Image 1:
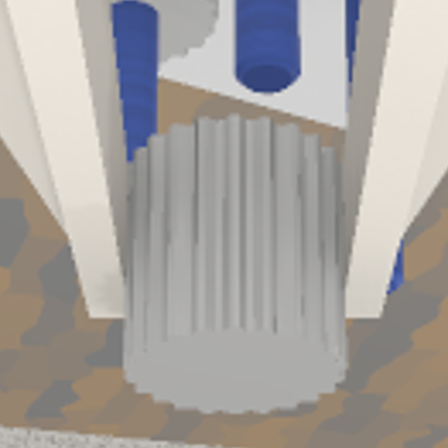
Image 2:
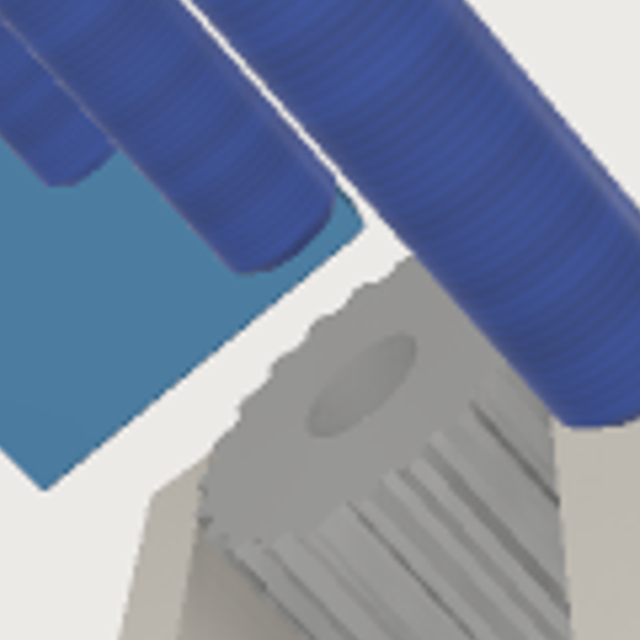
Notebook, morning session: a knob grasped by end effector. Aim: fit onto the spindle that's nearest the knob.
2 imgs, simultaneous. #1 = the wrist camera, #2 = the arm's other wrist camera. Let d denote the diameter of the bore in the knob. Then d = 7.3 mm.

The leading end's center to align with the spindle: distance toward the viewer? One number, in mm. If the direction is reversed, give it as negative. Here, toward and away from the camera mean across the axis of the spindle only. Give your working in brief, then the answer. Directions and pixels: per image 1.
Image 1: leading end at [235, 173], spindle at [267, 79]
Image 2: leading end at [361, 385], spindle at [293, 235]
Let g be the gap along the axis, d the offset away from image 1's camera, and s the offset to the right in image 1
s ≈ -3.4 mm
In image 1 it looks 9.4 mm out along the axis: 0.84 g + 0.54 d + 0.01 s = 9.4
In image 2 it looks 8.2 mm out along the axis: 0.94 g - 0.31 d + 0.1 s = 8.2
Solving: g = 9.8 mm, d = 2.2 mm
Answer: 2.2
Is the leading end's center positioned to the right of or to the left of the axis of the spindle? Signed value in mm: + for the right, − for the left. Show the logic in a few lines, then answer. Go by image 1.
Leading end at [235, 173], spindle at [267, 79]
Gap along the axis ≈ 9.8 mm
Pushed straight on, it lands at [235, 91]
Its miss has a component of 32.3 px to the left
Scale that way ≈ 9.43 px/mm
Offset = 32.3 / 9.43 = 3.4 mm
Answer: -3.4
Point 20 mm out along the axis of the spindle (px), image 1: [268, 250]
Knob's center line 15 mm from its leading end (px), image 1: [235, 303]
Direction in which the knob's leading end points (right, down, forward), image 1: [0.00, -0.95, 0.31]
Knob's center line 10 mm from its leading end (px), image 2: [478, 515]
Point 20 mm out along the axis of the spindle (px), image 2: [536, 507]
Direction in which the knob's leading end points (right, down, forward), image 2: [-0.63, -0.72, -0.29]
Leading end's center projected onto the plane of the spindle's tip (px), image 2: [241, 252]
